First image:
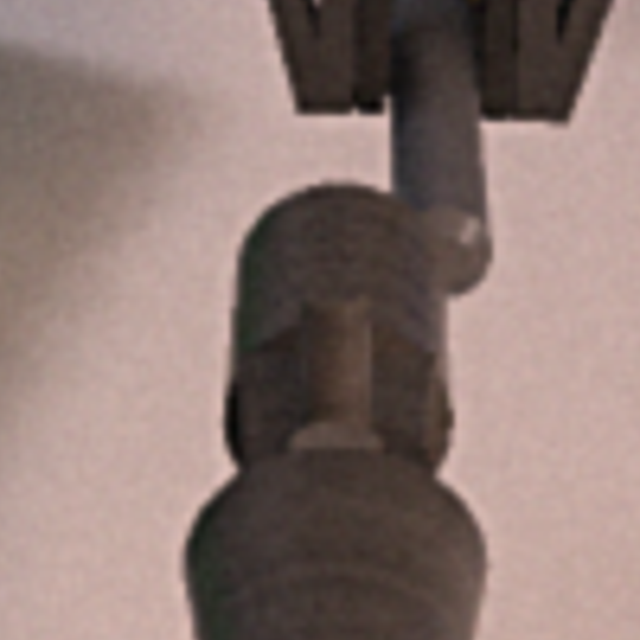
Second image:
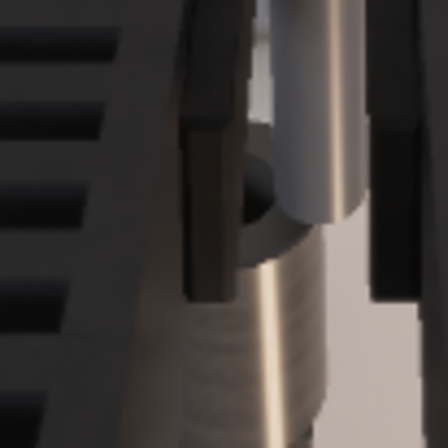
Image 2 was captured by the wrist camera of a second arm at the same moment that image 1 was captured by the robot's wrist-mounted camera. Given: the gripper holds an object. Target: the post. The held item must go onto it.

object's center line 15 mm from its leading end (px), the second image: (236, 333)
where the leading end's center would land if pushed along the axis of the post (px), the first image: (340, 276)
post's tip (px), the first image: (442, 262)
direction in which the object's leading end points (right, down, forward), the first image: [-0.01, -0.44, 0.90]
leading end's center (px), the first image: (340, 277)
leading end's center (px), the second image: (229, 188)
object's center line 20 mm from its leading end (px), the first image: (337, 421)
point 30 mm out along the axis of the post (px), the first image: (455, 488)
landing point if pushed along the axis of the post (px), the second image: (229, 187)
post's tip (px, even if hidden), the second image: (321, 200)
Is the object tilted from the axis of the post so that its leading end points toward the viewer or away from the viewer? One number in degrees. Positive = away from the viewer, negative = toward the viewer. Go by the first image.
0
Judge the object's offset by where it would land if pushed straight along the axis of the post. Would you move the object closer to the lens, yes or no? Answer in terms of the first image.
Yes
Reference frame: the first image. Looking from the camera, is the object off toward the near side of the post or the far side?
Far side
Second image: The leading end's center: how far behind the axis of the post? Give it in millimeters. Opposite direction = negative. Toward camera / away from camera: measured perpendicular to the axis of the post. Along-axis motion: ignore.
+1.6
